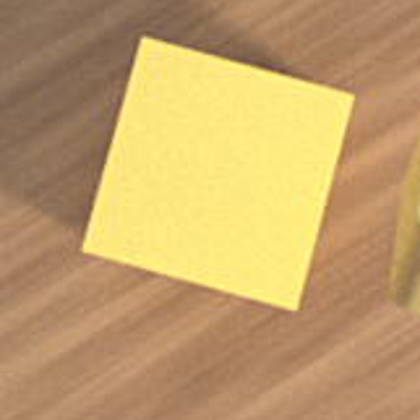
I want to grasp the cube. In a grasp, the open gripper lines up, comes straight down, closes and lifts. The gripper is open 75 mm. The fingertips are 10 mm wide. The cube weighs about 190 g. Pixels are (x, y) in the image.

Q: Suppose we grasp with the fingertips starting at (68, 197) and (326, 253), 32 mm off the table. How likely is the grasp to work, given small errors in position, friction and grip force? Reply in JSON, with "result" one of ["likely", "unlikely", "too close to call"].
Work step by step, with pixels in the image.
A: Way in: clear.
The fingers overlap it by 28 mm from their tips.
Width at the pads: 59 mm
Once gripped, the pads press on it head-on.
Weight: about 190 g
Center of mass: (219, 173), 16 mm horizontally from the middle of where it's gripped
The pads can hold that.
Answer: {"result": "likely"}
